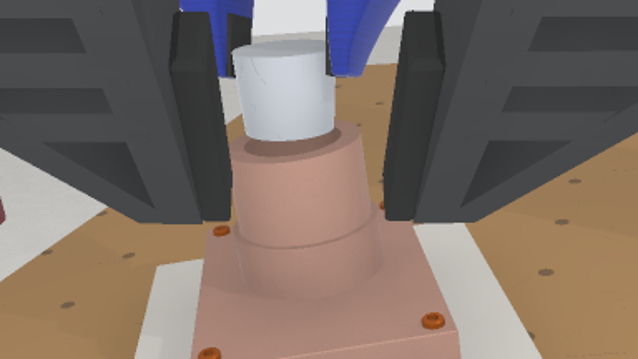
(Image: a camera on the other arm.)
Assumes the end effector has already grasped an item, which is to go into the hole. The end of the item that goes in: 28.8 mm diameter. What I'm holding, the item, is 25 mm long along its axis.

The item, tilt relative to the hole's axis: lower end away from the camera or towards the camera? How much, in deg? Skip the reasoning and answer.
2° towards
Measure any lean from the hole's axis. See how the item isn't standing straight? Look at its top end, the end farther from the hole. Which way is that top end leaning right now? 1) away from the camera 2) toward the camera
1
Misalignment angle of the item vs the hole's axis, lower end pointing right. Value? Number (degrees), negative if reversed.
-4
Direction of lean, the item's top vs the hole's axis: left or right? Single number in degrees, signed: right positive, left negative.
+4
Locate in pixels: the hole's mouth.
[292, 139]
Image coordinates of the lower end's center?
[289, 129]
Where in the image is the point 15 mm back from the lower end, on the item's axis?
[286, 80]
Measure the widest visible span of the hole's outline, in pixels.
99
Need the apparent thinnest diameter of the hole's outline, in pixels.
29
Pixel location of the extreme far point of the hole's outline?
[290, 126]
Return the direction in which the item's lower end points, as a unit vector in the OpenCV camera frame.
[0.07, 0.95, 0.29]
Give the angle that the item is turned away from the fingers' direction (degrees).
15
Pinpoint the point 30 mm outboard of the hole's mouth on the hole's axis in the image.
[277, 41]
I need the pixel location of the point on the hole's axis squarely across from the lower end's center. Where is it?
[291, 131]
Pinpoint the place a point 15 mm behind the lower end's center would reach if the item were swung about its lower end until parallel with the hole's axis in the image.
[282, 81]
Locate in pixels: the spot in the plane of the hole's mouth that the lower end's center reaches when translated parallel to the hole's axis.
[291, 137]
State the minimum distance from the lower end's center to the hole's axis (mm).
2.3
